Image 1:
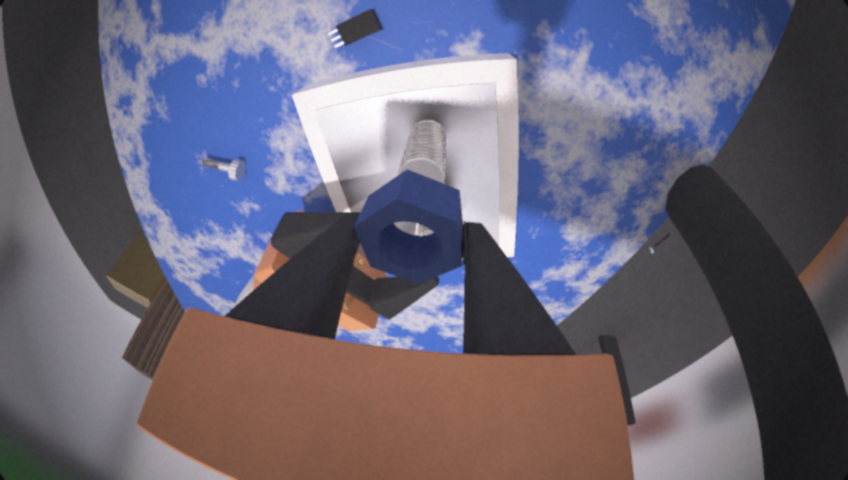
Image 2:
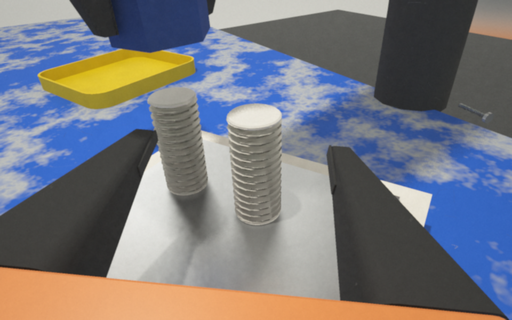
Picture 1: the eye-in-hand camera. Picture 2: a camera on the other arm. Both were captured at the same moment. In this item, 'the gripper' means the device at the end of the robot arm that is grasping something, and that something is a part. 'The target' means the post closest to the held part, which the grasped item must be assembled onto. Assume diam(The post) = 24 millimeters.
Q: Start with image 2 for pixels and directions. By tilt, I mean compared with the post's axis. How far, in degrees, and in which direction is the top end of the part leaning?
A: 2° to the left
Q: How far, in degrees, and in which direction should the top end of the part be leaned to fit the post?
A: 2° to the right
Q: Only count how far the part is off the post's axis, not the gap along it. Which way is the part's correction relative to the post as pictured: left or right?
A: Left
